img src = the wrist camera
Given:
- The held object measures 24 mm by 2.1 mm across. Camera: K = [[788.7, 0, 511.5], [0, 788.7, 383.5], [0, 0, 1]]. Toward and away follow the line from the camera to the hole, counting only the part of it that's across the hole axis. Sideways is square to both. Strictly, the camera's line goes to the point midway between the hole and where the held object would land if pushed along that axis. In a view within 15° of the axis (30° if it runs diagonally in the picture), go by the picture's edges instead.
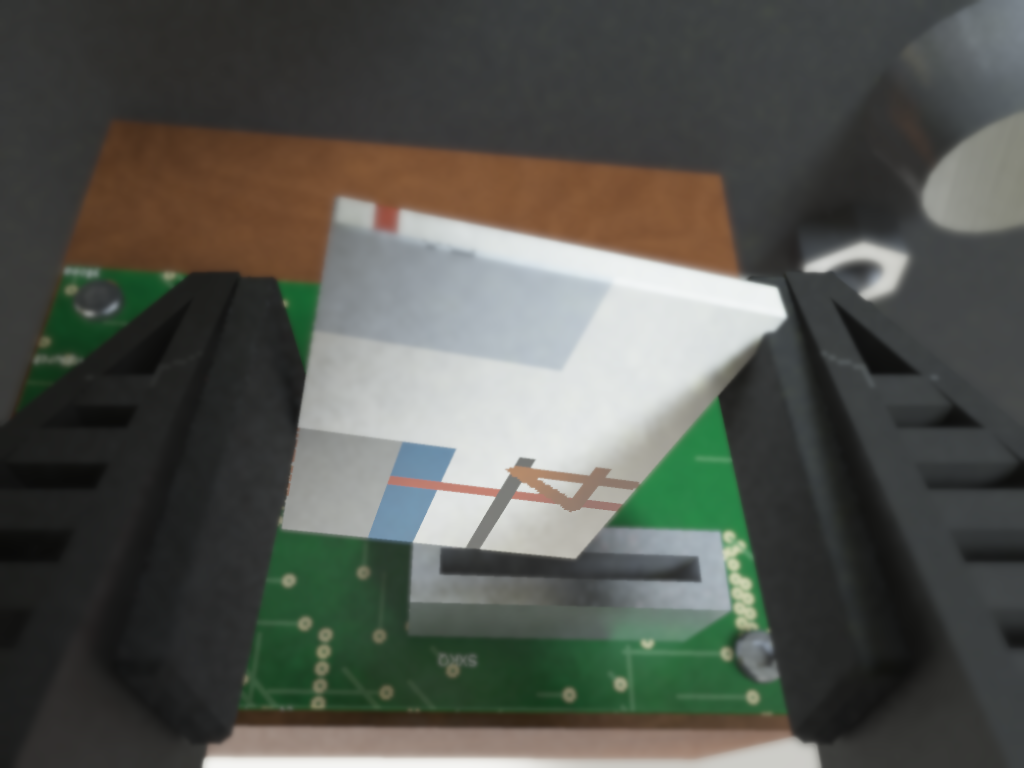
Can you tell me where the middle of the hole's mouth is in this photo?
(572, 565)
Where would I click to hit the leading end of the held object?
(435, 533)
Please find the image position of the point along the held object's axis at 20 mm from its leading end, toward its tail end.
(506, 393)
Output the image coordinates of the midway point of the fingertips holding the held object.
(511, 330)
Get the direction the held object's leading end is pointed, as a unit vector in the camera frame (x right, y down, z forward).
[-0.29, 0.58, 0.76]
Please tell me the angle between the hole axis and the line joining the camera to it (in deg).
20°
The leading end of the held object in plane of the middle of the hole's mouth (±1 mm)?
no
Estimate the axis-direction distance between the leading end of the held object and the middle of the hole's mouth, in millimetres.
8 mm
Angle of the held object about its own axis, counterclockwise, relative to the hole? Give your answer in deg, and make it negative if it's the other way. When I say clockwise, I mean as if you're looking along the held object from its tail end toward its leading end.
0
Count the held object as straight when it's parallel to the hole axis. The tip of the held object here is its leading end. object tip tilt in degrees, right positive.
-7
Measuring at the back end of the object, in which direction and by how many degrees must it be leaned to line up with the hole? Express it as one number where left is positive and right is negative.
+7°
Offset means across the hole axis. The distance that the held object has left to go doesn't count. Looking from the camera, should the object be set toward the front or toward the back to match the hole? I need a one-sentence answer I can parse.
It should be set toward the back.
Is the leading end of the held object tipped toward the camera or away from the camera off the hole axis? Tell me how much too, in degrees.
toward, 10°
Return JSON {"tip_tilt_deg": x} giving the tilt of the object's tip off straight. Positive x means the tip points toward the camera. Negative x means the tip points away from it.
{"tip_tilt_deg": 10}
